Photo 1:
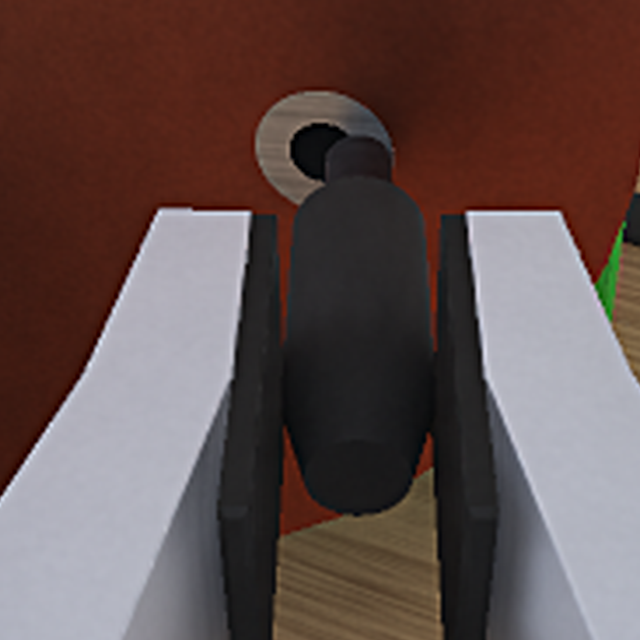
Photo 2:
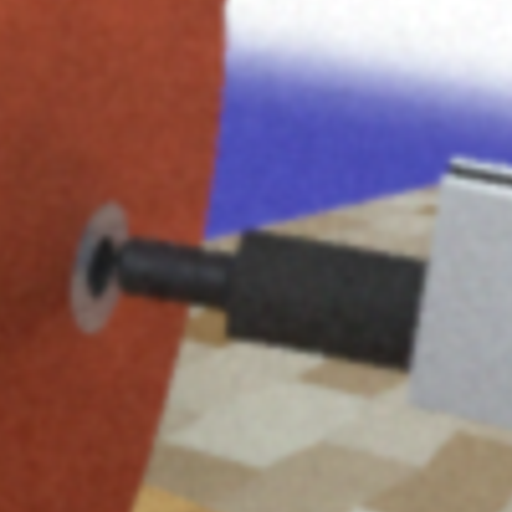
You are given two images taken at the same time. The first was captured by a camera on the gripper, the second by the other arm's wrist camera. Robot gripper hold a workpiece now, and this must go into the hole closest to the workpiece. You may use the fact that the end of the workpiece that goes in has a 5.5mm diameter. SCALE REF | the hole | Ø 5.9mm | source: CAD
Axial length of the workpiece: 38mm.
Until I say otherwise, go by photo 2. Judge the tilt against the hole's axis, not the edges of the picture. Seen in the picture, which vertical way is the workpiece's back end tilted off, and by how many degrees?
Up, 2°
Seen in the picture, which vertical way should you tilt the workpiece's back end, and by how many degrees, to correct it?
Down, 2°
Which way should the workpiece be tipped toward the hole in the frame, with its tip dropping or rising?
rising
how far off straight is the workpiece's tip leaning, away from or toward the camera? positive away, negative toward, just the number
-9°
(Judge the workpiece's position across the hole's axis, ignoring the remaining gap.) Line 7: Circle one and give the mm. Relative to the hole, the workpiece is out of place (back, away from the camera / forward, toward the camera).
Back, away from the camera, 3 mm
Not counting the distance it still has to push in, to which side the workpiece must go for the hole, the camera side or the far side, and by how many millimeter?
To the camera side, 3 mm.
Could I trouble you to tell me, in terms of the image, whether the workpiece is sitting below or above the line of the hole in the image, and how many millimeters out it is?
Above, 1 mm
